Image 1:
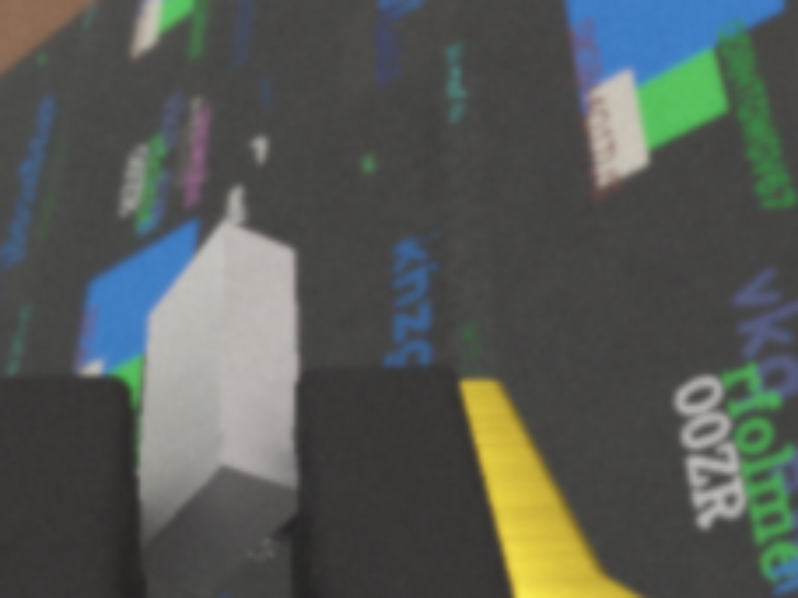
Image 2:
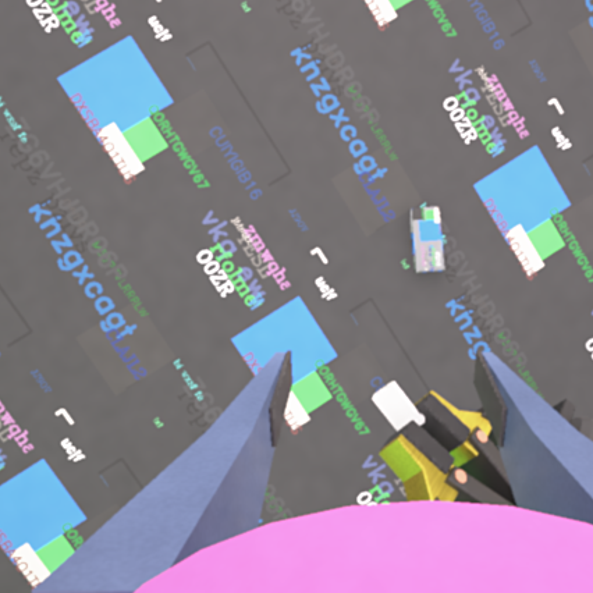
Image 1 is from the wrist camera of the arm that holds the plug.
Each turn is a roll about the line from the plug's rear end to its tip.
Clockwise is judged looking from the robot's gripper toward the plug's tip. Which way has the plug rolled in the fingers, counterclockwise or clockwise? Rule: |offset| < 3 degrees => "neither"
clockwise

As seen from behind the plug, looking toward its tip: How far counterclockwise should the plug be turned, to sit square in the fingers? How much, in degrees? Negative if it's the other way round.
30.2

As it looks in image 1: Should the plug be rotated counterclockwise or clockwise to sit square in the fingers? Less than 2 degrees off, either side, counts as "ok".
counterclockwise

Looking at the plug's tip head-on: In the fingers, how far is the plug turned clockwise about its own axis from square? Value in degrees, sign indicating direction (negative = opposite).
-30.2
